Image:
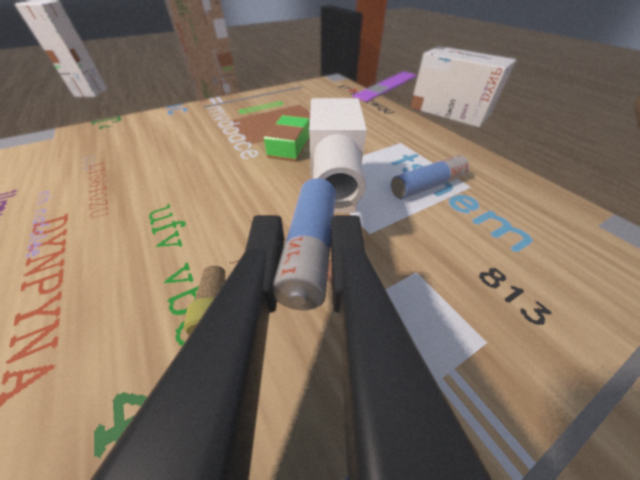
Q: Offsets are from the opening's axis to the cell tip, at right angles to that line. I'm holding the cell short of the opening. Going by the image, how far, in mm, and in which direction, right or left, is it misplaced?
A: 8.6 mm, left
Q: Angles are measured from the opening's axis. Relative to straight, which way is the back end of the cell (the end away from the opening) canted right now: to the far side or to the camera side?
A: Camera side
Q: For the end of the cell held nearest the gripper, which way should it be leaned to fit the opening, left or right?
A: right
